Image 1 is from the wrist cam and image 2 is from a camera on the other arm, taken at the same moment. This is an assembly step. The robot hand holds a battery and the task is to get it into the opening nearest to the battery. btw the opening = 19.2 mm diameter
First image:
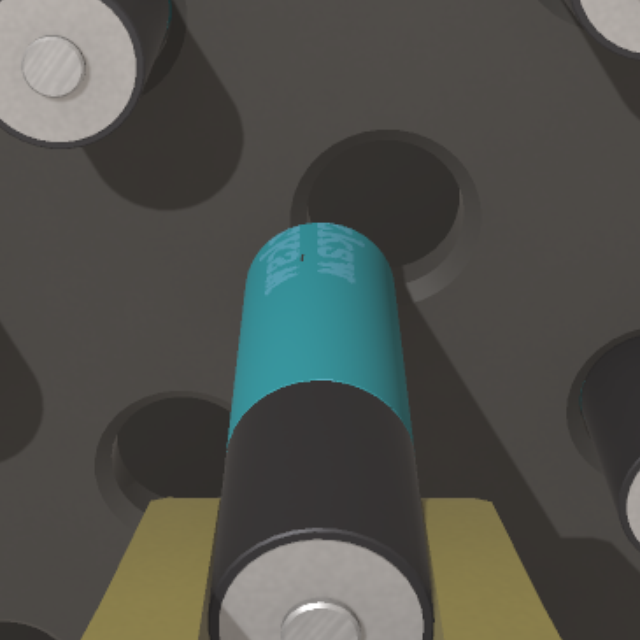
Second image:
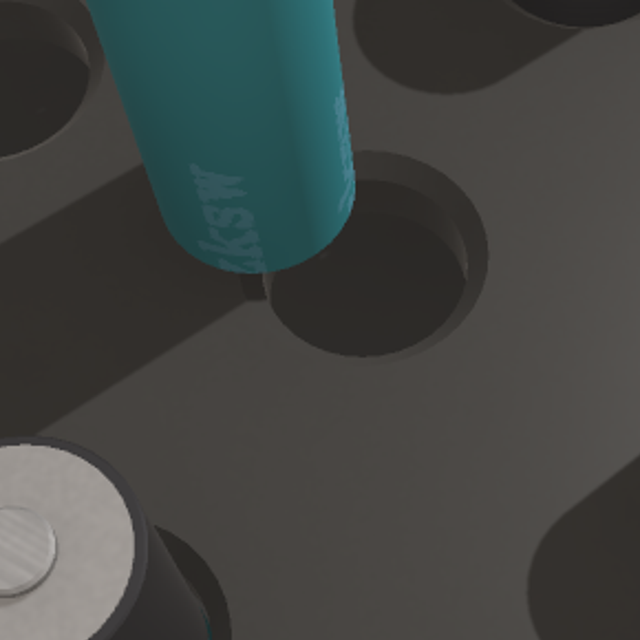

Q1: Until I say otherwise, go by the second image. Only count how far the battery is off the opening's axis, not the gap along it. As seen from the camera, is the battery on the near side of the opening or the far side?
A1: far
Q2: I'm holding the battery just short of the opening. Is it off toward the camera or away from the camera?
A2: It's off away from the camera.
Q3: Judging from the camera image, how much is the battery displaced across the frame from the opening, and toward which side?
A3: 8.6 mm toward the left
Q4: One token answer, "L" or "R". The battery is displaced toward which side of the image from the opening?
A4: L
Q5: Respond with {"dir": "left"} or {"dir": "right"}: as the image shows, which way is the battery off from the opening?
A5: {"dir": "left"}
